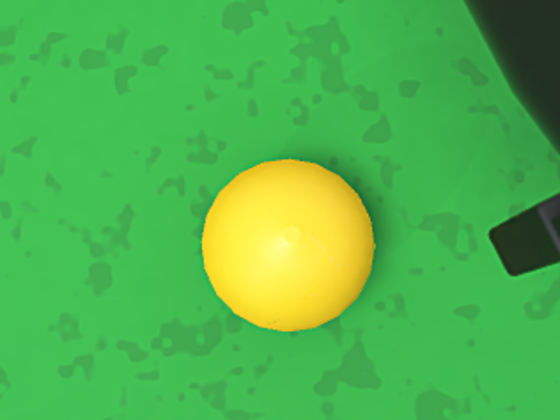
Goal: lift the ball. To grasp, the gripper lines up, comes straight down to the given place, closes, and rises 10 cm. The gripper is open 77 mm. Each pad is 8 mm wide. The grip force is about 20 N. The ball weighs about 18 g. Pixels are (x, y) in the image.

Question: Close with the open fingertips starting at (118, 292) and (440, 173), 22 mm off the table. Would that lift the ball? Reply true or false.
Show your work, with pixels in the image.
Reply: Way in: clear.
The fingers overlap it by 16 mm from their tips.
Width at the pads: 37 mm
Once gripped, the pads press on it about 10° from head-on.
Weight: about 18 g
Center of mass: (287, 244), 3 mm horizontally from the middle of where it's gripped
The pads can hold that.
Answer: true
